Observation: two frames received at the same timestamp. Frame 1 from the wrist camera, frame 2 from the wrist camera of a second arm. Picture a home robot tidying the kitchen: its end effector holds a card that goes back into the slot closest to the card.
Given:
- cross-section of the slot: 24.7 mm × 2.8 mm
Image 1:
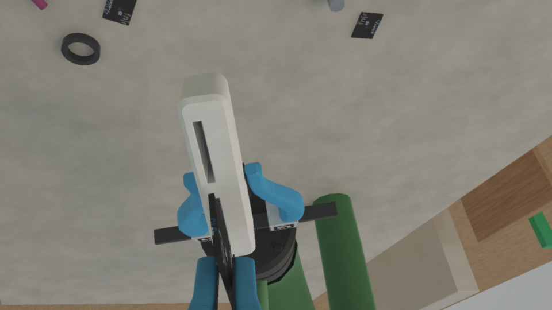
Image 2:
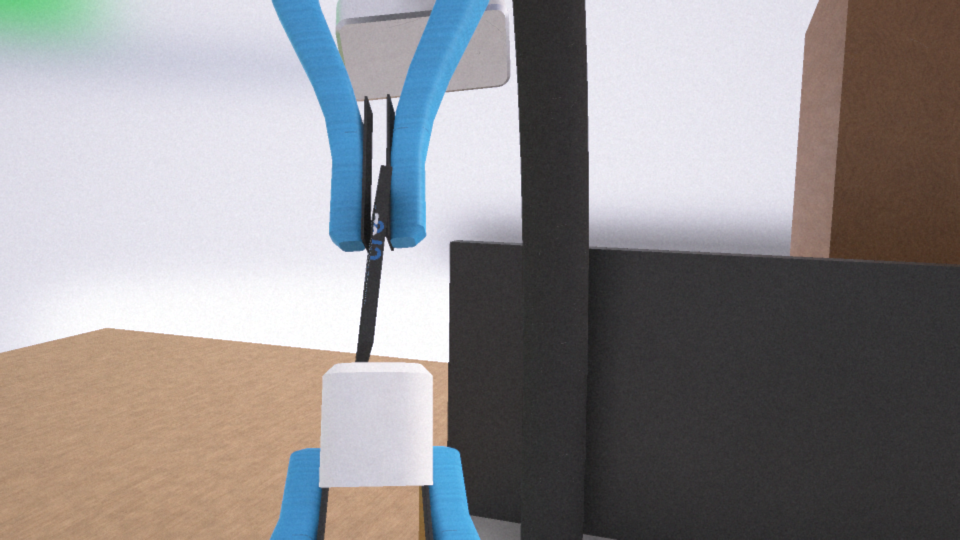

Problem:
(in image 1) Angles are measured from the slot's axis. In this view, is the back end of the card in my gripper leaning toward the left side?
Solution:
No

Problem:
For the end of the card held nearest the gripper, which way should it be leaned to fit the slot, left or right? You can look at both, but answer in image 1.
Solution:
left

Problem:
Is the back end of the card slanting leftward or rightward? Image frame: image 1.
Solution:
It slants rightward.

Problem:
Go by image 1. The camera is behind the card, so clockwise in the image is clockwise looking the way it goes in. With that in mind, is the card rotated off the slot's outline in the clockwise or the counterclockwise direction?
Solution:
It's rotated off in the counterclockwise direction.

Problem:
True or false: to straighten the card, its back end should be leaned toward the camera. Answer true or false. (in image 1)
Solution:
false

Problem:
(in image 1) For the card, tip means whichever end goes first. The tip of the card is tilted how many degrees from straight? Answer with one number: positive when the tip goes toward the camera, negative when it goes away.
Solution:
-5.6°

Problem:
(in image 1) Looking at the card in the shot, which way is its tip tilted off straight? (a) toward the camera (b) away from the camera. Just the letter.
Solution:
b

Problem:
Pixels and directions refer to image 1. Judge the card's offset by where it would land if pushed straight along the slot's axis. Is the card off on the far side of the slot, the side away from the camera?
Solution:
No

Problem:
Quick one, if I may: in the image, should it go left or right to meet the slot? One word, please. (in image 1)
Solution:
right

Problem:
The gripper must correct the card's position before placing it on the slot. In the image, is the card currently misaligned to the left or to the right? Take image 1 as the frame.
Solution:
To the left

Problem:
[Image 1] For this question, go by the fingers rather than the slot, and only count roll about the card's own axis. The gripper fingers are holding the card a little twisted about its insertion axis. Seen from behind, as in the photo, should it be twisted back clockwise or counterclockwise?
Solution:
Clockwise
